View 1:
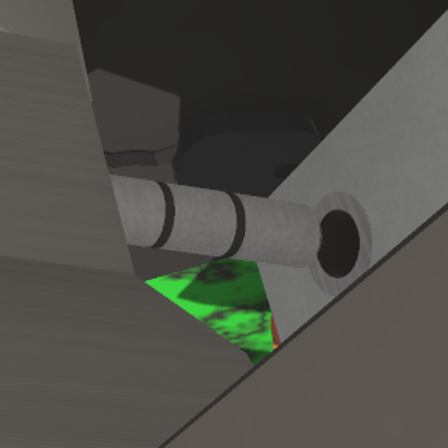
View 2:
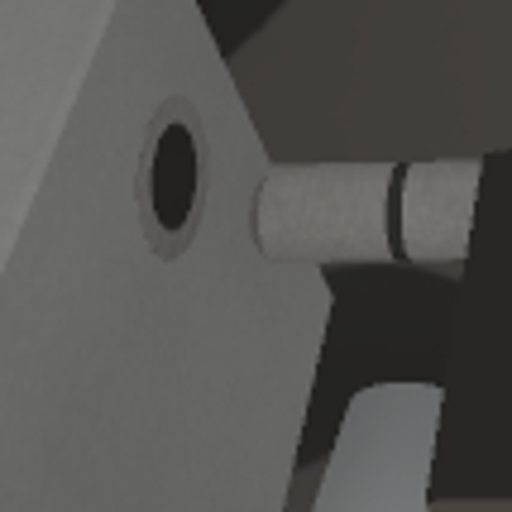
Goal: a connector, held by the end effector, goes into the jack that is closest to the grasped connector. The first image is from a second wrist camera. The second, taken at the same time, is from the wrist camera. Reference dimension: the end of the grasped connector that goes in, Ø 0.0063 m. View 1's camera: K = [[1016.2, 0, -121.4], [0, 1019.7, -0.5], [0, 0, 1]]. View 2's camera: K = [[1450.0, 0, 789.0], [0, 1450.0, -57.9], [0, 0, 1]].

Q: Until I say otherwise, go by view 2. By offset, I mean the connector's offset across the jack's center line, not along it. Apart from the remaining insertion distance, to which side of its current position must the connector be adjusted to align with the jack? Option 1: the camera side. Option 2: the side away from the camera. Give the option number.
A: 1

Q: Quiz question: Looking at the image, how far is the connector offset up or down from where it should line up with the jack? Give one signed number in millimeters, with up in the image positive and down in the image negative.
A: -2.5 mm

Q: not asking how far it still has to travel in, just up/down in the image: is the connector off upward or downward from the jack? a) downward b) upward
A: a
